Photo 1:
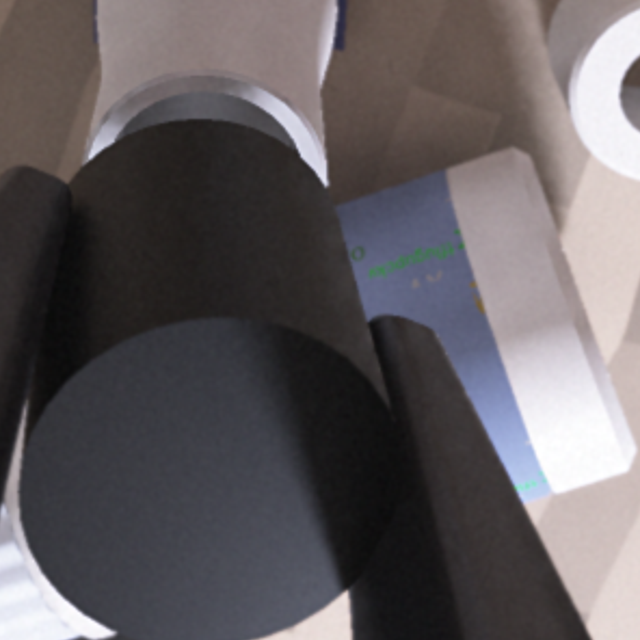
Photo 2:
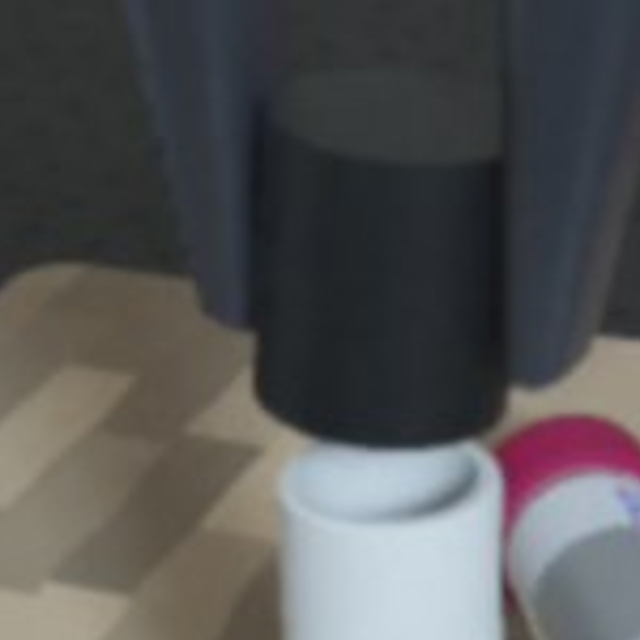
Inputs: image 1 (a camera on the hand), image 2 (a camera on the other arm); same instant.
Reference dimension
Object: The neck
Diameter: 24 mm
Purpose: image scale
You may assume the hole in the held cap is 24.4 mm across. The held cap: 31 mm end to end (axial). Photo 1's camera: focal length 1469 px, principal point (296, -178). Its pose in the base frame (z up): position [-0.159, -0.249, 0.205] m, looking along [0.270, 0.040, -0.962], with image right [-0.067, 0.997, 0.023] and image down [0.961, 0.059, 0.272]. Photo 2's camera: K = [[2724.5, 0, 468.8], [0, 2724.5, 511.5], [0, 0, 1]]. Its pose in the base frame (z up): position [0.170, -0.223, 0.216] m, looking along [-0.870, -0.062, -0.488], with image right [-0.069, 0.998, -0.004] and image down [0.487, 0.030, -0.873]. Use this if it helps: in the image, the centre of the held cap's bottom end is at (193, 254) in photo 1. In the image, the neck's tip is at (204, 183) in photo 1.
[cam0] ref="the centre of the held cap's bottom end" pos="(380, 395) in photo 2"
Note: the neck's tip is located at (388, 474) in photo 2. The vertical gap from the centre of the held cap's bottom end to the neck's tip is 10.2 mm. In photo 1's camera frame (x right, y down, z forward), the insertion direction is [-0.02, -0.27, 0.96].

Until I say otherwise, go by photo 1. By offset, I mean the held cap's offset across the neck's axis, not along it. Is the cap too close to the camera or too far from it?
Too far

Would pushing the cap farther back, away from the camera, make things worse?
Yes

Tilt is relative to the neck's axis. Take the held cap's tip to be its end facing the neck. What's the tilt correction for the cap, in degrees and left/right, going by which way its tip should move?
5.0° right

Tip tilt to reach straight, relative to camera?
1.8° toward the camera.
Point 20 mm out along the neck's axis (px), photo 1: (195, 304)
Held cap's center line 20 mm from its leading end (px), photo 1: (205, 390)
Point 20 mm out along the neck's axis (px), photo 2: (384, 305)
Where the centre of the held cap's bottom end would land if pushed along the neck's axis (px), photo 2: (382, 481)
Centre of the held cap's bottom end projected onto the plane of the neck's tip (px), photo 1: (198, 196)
